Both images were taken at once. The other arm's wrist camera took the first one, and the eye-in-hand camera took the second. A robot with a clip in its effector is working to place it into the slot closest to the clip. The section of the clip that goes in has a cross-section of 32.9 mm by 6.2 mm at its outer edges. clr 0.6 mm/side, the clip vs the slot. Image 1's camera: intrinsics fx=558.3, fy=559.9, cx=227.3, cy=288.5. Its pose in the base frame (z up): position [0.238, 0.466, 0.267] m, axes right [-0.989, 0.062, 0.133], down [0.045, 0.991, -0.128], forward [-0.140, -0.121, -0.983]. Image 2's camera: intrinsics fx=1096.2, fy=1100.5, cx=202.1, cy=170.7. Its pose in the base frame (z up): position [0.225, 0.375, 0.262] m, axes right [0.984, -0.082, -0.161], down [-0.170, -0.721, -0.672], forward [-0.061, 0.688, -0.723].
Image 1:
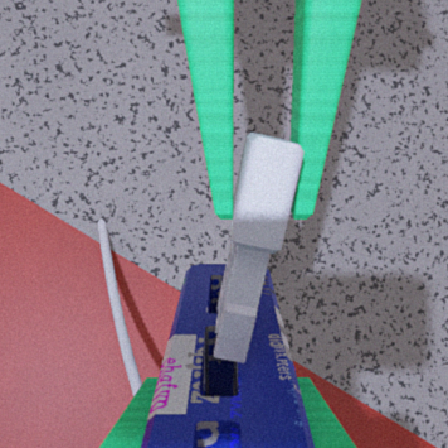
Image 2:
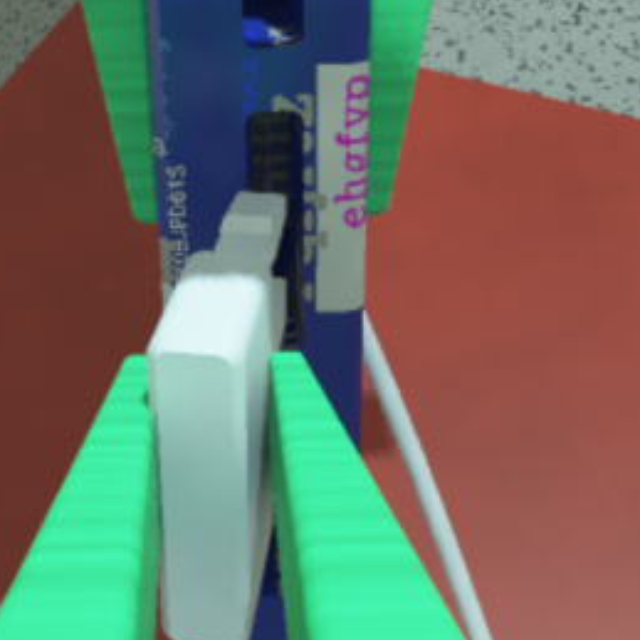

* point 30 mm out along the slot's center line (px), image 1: x=219, y=210
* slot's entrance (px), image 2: x=275, y=236
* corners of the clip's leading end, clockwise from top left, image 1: x=217, y=307, x=241, y=312, x=245, y=363, x=213, y=357
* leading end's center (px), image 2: x=261, y=297

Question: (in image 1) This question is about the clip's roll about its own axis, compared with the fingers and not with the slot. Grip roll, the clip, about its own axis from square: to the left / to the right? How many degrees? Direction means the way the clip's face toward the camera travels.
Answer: 0.1 degrees right

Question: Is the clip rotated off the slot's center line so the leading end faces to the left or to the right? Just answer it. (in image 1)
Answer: left
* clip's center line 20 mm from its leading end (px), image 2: x=236, y=383

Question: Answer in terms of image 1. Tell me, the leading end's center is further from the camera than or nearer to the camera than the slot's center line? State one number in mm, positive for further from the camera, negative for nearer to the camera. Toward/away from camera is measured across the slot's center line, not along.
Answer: 7.7
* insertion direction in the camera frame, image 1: [0.00, 0.95, 0.31]
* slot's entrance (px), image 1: x=219, y=356

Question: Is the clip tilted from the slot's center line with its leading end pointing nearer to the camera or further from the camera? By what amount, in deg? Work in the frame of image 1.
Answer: 1.0 degrees nearer

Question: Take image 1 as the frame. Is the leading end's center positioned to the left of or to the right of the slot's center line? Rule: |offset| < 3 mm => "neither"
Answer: neither

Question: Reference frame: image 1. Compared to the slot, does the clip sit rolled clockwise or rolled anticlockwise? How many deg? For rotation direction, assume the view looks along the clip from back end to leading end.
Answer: 0.3 degrees clockwise
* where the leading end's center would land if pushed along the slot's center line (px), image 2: x=261, y=289
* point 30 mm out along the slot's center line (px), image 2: x=294, y=359
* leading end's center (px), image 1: x=229, y=332
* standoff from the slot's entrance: 2.2 mm
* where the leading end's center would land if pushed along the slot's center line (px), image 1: x=229, y=341
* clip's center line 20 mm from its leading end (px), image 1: x=248, y=243
